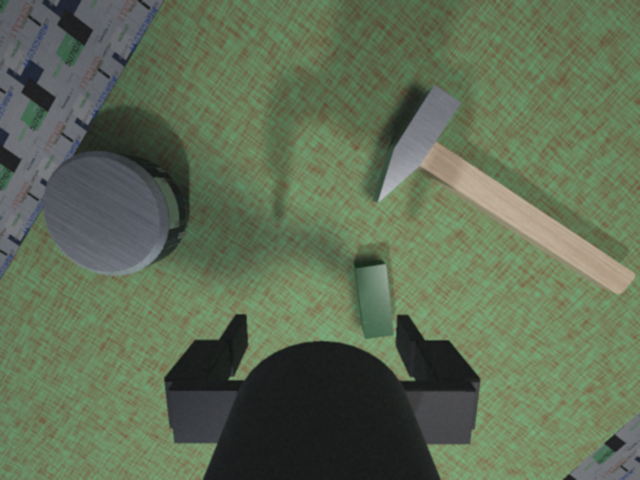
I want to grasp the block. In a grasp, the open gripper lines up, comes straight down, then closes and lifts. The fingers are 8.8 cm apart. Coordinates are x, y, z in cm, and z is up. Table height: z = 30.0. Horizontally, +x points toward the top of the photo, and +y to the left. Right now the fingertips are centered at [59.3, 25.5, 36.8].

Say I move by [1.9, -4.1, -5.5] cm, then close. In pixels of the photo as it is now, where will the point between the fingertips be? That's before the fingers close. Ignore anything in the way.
[375, 271]

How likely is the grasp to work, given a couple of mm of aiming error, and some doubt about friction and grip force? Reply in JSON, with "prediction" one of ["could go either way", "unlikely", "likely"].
{"prediction": "could go either way"}

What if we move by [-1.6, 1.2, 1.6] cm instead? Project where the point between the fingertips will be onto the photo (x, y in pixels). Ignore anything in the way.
[300, 371]

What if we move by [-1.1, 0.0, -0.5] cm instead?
[321, 342]
